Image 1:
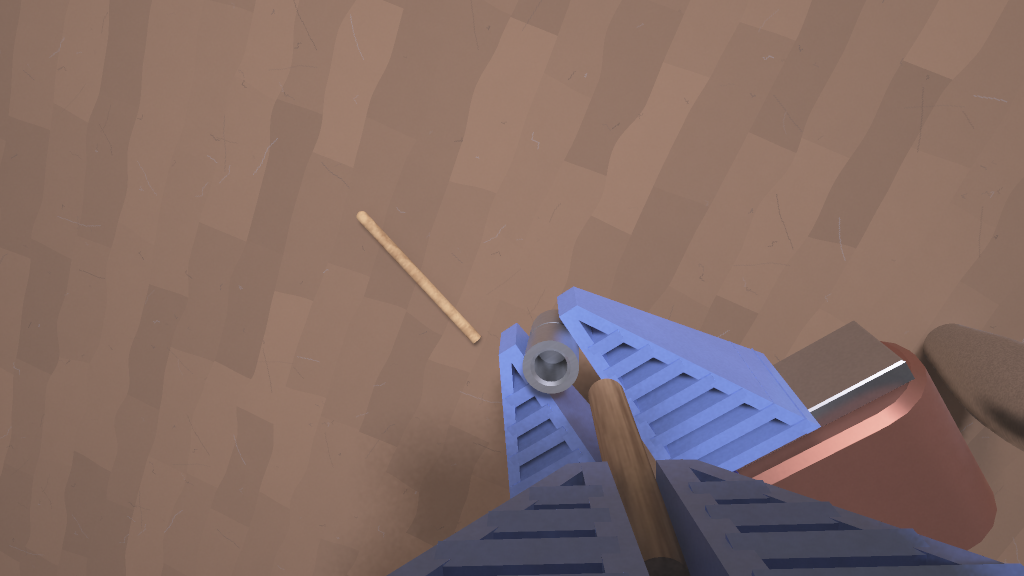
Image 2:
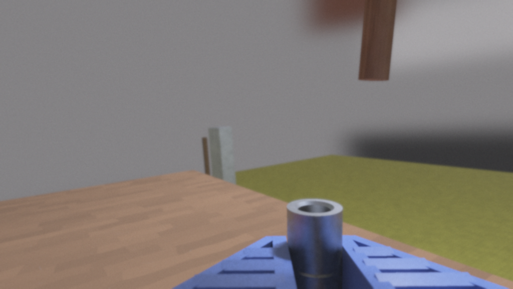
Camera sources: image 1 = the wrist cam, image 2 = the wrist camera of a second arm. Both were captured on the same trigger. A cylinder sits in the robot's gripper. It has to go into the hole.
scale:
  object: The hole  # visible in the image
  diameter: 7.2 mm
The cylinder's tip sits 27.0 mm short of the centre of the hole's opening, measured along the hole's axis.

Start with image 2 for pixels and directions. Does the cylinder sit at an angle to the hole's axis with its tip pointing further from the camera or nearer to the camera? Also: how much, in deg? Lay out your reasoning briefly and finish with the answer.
Tip at (373,79)
10 mm back along its center line: (378,29)
If it were straight, that would be at (374,29)
The difference has a component of 0.3 px nearer to the camera
At about 1.38 px/mm, that's 0.3 / 1.38 = 0.2 mm
Its rear end leans asin(0.2 / 10) = 1° that way, so its tip points further from the camera
Answer: Further, 1°

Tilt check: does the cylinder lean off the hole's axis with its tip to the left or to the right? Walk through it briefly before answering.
Tip at (373,79)
10 mm back along its center line: (378,29)
If it were straight, that would be at (374,29)
The difference has a component of 3.9 px to the right
At about 5.31 px/mm, that's 3.9 / 5.31 = 0.7 mm
Its rear end leans asin(0.7 / 10) = 4° that way, so its tip points to the left
Answer: Left
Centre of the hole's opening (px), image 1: (550,367)
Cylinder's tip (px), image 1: (606,395)
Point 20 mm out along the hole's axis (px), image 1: (545,408)
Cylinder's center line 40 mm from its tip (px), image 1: (653,560)
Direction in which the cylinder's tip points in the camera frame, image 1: [0.03, -0.25, 0.97]
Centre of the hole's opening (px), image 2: (314,206)
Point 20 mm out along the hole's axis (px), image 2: (313,115)
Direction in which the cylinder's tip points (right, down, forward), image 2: [-0.04, 0.99, 0.15]
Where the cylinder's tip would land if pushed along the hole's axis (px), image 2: (371,207)
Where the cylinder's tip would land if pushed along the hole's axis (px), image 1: (600,341)
